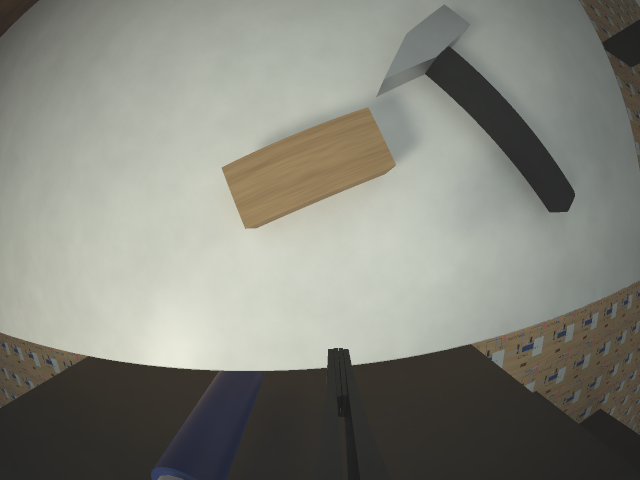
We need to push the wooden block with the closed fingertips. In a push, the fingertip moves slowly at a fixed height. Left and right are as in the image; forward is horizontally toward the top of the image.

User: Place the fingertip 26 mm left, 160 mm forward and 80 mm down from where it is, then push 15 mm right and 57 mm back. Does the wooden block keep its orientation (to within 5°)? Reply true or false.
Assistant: false
